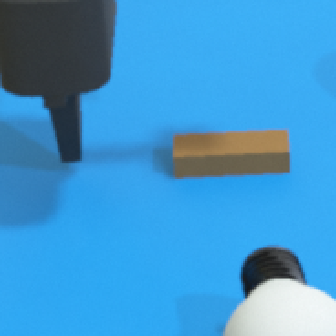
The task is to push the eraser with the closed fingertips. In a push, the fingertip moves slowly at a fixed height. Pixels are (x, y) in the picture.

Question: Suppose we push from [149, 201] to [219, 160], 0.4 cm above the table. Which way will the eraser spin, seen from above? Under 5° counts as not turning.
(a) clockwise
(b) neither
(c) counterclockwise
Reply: a
